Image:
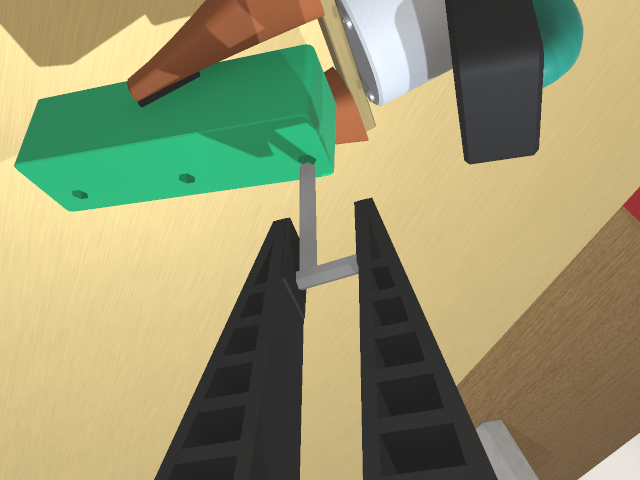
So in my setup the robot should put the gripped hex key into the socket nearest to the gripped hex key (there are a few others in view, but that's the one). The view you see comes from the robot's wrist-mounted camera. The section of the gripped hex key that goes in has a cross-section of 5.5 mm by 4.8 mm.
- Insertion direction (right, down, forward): [0.04, -0.87, 0.49]
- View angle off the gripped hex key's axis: 40°
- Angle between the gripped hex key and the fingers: 7°
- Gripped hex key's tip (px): (307, 168)
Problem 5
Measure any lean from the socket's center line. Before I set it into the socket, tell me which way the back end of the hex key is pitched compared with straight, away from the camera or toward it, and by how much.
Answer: Toward the camera by 13°
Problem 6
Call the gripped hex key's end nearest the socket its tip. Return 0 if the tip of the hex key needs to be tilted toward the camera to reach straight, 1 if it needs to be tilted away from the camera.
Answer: 0
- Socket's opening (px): (307, 160)
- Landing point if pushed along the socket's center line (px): (307, 160)
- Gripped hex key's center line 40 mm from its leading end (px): (308, 261)
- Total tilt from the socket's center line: 14°
